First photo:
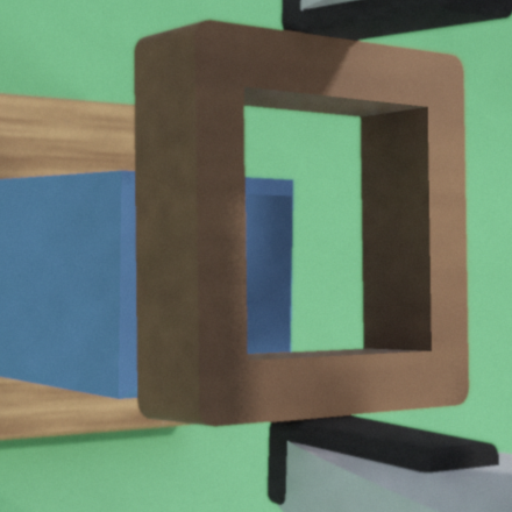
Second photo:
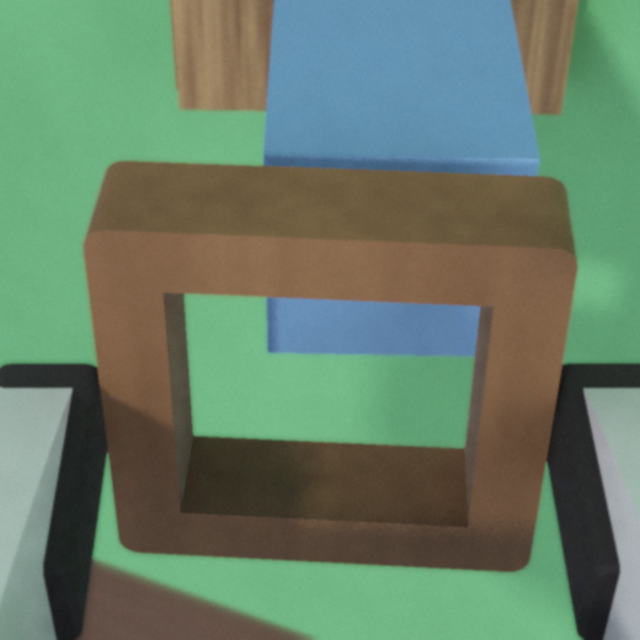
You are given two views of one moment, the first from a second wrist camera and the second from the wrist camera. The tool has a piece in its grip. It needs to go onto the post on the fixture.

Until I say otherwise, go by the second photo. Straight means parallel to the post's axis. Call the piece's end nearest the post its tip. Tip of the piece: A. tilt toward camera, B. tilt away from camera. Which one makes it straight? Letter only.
A
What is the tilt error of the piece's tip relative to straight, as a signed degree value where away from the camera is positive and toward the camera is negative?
+2°
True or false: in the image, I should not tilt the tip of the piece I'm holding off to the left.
False
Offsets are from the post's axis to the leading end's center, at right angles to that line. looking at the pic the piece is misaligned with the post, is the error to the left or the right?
to the left
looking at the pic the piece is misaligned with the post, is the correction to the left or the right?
to the right
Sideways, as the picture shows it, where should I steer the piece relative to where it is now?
Further right
